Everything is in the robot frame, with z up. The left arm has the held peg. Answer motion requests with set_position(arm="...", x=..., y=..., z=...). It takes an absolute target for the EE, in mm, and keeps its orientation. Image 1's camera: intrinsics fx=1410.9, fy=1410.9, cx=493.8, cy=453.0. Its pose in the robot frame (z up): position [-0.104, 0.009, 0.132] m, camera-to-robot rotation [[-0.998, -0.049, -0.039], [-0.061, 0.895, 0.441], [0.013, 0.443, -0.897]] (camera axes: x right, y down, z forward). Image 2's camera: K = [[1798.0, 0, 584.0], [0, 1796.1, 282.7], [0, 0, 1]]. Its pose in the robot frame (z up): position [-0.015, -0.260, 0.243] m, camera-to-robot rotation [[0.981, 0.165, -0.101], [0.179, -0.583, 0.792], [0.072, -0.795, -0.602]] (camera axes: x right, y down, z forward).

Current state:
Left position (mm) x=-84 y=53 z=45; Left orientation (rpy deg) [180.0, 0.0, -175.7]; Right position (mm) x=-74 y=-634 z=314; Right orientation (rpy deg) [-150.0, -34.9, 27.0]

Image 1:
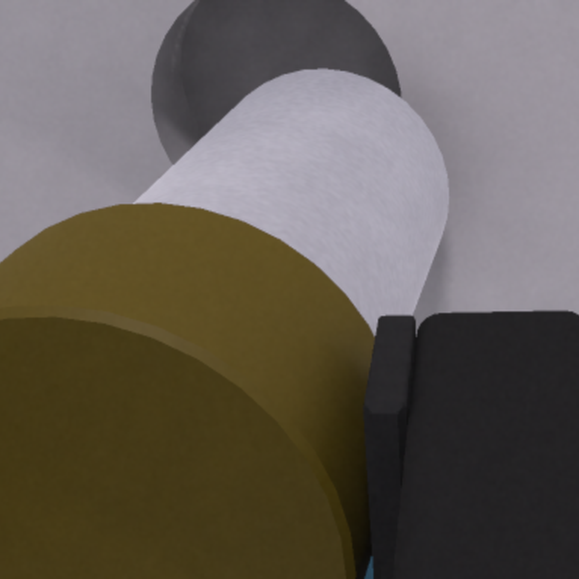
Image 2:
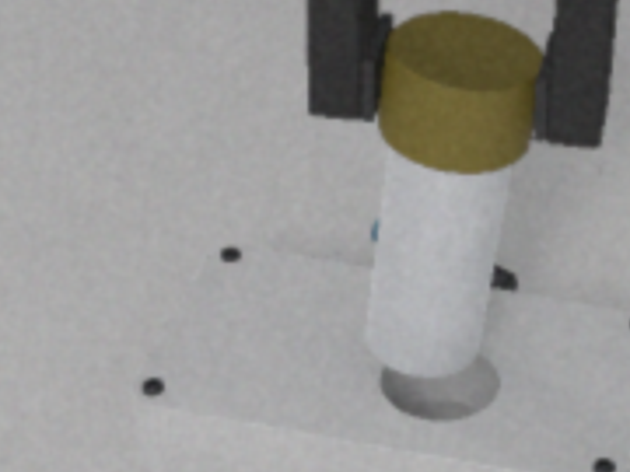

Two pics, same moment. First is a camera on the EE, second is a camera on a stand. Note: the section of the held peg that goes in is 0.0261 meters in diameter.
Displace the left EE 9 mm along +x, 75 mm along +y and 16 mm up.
set_position(arm="left", x=-75, y=128, z=61)
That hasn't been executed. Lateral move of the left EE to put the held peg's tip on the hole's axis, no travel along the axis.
set_position(arm="left", x=-78, y=45, z=45)
